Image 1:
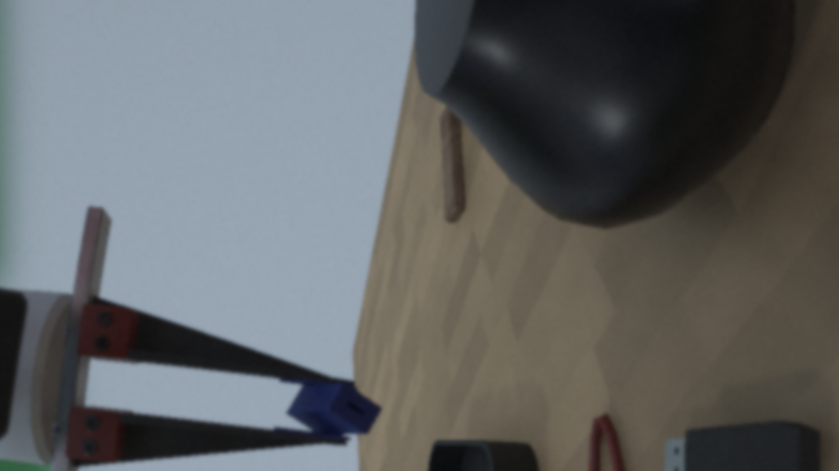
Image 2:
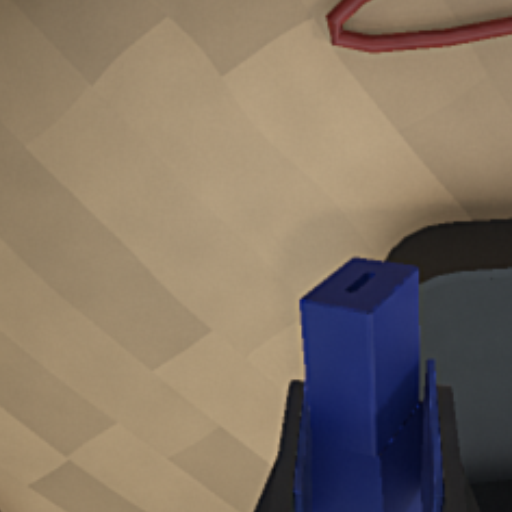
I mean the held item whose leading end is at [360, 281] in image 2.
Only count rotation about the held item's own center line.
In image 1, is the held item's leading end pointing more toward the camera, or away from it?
toward

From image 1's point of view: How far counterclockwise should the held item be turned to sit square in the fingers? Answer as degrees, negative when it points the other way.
25

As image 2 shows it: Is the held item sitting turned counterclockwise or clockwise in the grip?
clockwise
